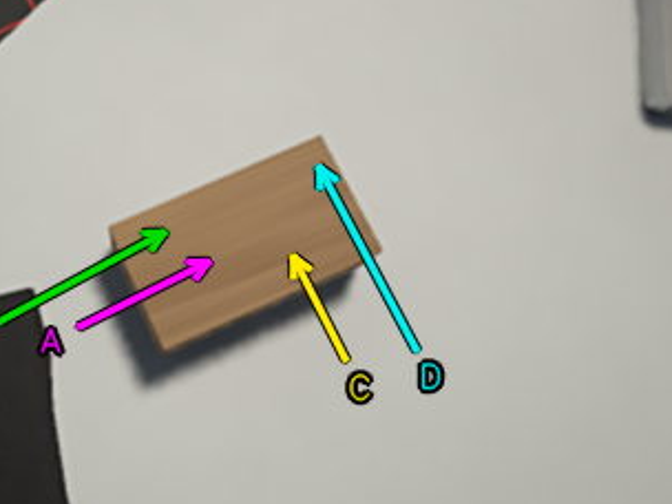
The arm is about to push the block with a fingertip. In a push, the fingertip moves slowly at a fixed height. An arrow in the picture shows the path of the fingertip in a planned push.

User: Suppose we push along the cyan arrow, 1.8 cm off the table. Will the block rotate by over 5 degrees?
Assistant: Yes.
